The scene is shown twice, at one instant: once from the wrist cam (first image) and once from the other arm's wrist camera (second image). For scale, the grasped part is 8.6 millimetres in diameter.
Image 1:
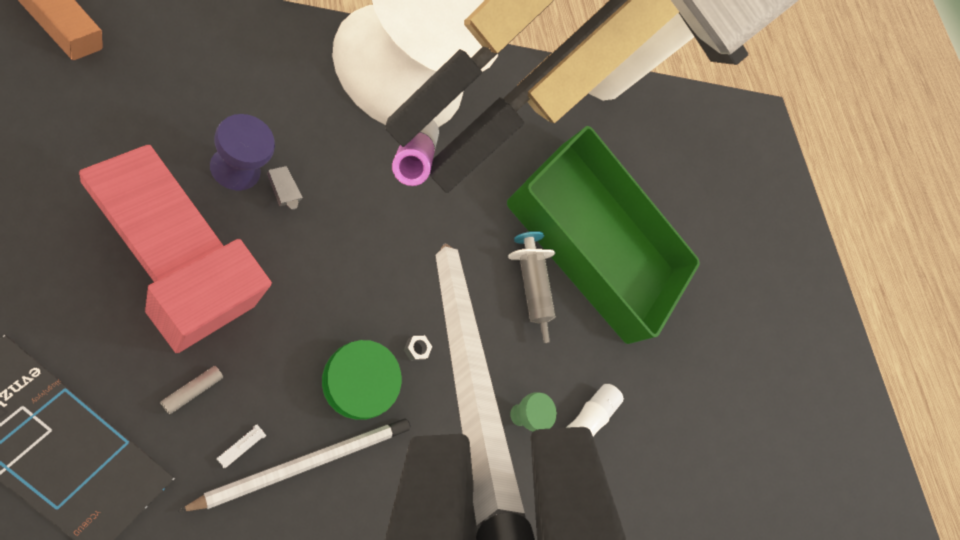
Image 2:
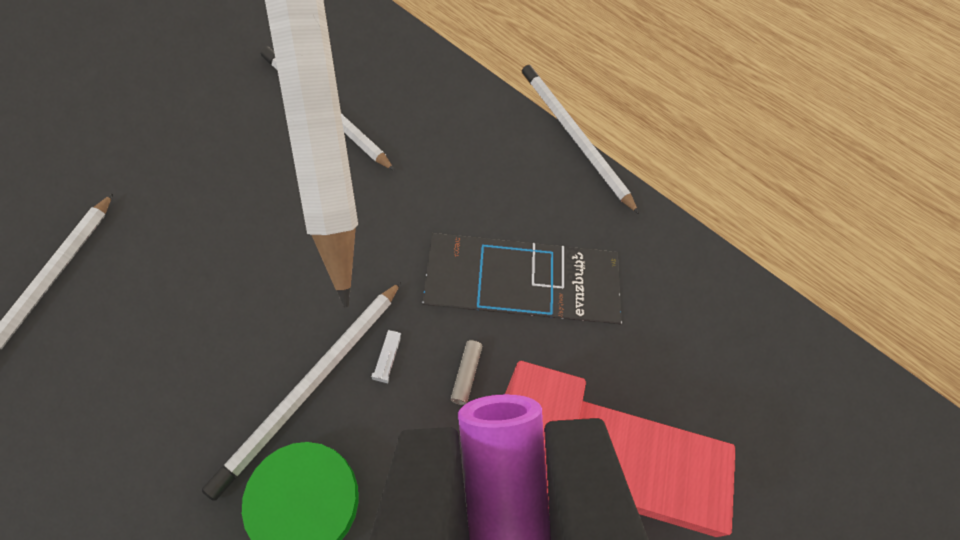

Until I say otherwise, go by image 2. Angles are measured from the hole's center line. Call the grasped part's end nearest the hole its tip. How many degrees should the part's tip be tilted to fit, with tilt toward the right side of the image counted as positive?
-2°
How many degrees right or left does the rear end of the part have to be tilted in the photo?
2° right.
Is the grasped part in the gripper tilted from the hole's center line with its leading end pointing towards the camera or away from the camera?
Away
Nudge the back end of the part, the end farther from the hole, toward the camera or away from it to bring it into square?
Away from it
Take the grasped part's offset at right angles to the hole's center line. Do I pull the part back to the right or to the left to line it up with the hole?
right
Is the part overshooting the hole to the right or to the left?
left
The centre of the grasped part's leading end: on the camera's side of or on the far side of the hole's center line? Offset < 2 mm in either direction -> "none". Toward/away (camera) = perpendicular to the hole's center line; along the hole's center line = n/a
Far side
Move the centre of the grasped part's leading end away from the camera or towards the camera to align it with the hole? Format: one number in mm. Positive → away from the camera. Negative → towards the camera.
-8.7
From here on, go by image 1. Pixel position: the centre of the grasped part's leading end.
(445, 244)
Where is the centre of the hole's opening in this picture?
(411, 168)
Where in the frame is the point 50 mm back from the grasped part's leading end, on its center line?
(457, 306)
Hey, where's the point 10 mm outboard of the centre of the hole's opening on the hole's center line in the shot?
(408, 177)
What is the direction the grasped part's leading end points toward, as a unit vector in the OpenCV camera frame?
[-0.11, -0.38, 0.92]
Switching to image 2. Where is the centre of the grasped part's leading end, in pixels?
(346, 306)
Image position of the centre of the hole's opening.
(499, 408)
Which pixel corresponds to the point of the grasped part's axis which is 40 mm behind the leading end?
(305, 60)
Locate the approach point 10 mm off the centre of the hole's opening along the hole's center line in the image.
(494, 349)
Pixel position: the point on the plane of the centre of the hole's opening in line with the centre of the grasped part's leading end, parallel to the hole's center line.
(357, 407)
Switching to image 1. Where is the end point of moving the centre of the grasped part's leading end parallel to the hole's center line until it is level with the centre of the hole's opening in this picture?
(447, 223)
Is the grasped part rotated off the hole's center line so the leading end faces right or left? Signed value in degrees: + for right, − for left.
-6
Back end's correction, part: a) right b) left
b
